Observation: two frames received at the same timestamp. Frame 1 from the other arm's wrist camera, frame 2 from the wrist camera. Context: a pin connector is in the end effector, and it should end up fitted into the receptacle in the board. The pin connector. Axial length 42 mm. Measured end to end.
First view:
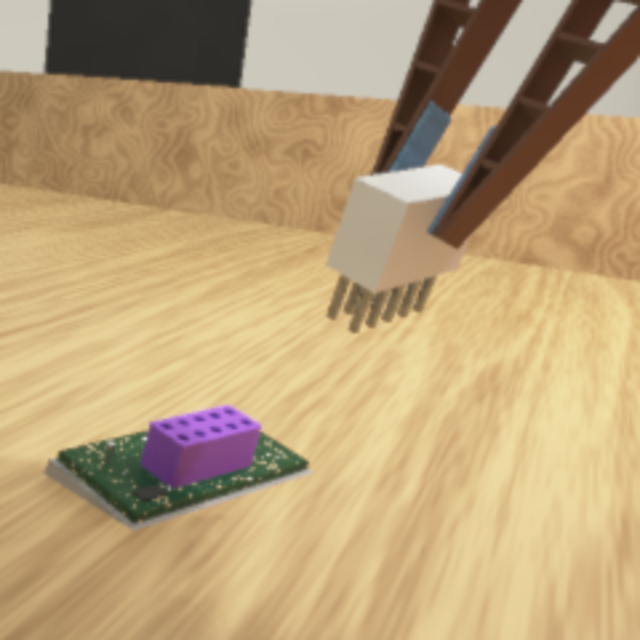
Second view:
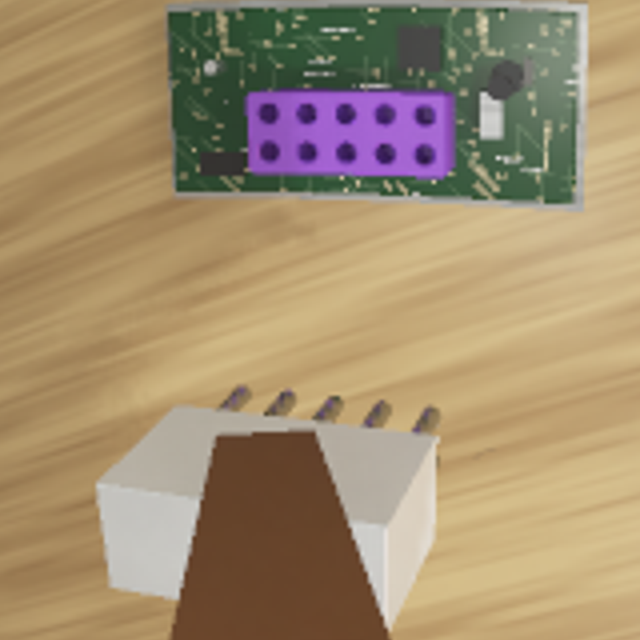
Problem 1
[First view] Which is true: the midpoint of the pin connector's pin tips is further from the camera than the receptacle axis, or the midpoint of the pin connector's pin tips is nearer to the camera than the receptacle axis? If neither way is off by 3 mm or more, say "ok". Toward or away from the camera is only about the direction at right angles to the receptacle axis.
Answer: nearer

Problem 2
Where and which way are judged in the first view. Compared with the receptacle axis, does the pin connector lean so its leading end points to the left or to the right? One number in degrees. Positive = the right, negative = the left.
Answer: -2

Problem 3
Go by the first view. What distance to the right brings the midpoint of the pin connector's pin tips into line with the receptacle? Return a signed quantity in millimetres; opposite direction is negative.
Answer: -40.9

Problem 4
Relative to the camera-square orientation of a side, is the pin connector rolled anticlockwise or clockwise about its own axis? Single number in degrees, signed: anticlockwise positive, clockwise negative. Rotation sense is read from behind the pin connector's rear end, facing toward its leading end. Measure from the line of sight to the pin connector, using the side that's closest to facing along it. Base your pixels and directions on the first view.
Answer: -28

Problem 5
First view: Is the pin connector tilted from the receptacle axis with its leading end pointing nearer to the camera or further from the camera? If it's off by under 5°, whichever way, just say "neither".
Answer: further
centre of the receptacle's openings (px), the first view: (207, 423)
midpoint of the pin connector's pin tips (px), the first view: (375, 313)
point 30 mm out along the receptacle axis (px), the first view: (227, 345)
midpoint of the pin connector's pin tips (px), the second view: (335, 426)
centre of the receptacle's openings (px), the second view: (345, 133)
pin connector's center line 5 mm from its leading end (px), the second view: (326, 439)
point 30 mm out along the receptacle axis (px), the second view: (313, 146)
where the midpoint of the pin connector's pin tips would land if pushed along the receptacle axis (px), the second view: (390, 339)
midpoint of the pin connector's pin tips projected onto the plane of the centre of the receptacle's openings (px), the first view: (323, 481)
